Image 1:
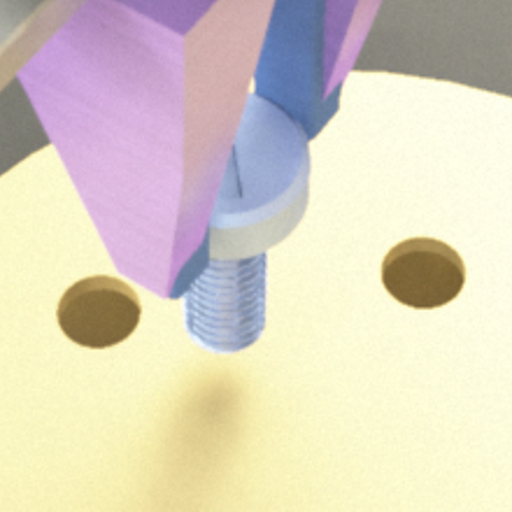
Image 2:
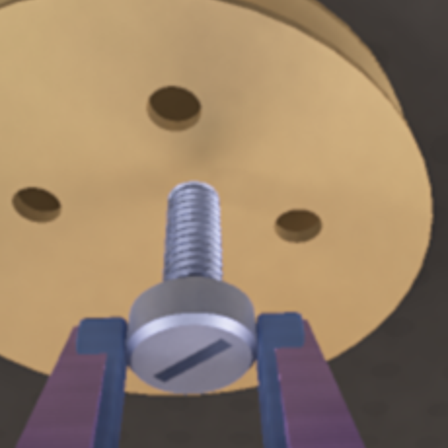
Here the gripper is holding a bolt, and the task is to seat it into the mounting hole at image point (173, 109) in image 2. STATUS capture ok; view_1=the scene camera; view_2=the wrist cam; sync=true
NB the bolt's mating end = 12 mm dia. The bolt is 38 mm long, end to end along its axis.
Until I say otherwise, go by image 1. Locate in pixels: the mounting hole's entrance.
(98, 311)

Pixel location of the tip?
(224, 320)

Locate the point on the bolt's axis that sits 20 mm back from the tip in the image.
(224, 234)

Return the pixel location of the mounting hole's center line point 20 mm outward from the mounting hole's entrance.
(87, 234)

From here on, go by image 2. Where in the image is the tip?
(193, 199)

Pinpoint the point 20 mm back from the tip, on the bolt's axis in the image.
(192, 271)

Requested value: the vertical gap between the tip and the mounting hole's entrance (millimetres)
8

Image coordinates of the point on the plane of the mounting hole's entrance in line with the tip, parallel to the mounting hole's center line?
(196, 175)

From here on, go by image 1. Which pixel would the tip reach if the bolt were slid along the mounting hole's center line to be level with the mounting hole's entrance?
(227, 350)

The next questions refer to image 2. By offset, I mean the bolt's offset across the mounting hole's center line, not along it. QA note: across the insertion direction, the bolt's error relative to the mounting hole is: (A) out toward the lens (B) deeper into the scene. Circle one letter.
B

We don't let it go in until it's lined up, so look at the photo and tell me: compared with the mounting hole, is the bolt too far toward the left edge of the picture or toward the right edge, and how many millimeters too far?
Toward the right edge, 7 mm

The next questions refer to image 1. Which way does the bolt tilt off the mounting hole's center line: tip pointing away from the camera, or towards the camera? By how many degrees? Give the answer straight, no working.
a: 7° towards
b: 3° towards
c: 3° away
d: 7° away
b
